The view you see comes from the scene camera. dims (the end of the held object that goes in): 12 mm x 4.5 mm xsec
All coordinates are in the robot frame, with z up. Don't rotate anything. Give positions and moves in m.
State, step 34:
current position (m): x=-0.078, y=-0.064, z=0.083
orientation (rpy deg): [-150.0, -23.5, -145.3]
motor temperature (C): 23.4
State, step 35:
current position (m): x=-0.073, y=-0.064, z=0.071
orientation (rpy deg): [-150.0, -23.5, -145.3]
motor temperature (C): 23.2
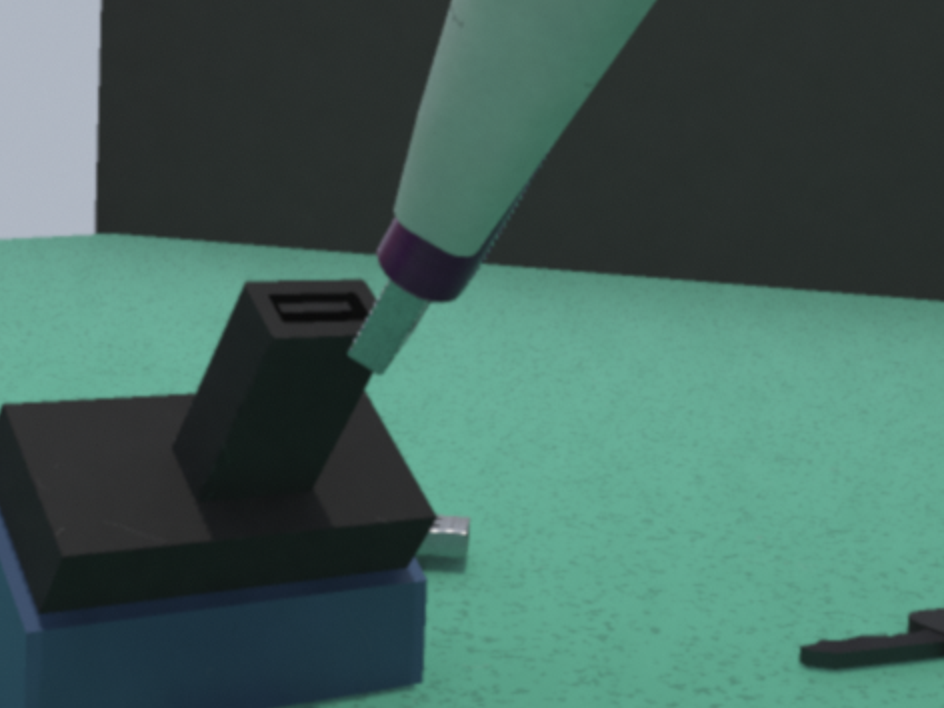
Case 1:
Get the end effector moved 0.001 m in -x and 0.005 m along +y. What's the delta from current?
x=-0.001, y=0.005, z=0.000

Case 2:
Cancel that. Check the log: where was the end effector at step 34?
x=-0.078, y=-0.064, z=0.083
